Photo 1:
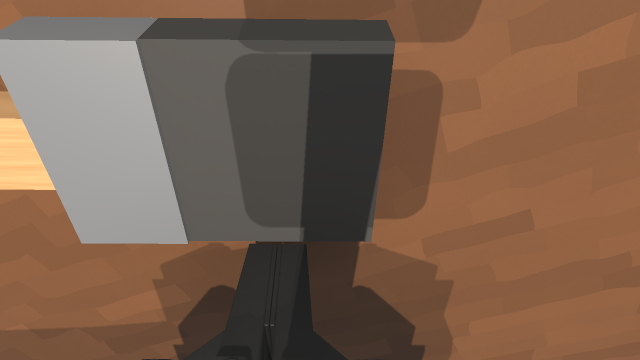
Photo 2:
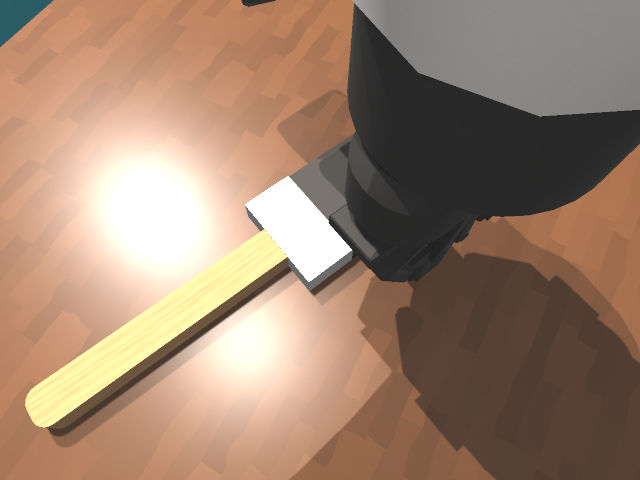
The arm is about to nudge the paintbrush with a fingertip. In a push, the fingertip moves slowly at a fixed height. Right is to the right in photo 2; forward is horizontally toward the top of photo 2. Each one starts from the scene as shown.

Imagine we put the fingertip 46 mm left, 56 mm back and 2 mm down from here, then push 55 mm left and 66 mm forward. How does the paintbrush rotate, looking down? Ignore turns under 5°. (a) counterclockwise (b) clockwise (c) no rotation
b

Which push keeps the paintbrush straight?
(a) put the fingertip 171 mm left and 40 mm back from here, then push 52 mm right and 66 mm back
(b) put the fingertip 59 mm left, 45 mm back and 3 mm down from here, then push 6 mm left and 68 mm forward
(b)

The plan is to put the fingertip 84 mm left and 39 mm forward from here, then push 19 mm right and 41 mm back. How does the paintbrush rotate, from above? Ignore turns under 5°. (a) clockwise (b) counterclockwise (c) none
c

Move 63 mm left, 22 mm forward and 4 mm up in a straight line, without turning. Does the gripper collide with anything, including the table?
Yes

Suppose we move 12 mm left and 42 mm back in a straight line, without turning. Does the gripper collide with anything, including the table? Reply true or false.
false

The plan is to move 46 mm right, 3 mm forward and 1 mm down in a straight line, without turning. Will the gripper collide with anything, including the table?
No.

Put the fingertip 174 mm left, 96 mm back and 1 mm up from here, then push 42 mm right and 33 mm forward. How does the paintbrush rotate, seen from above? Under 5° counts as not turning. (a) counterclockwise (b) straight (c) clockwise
b

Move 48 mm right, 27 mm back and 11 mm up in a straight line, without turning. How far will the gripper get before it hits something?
All the way

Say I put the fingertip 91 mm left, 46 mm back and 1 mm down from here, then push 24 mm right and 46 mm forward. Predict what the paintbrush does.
It slides, and turns clockwise by about 10° (seen from above).
